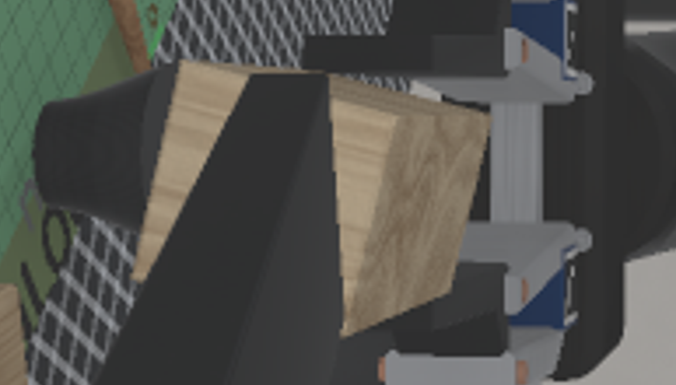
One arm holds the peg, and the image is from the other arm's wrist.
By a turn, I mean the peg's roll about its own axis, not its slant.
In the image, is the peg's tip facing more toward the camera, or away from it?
toward
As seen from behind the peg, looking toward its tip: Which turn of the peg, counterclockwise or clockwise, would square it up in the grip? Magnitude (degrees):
clockwise, 14 deg
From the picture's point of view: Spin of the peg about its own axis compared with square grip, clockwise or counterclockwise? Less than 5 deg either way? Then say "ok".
clockwise
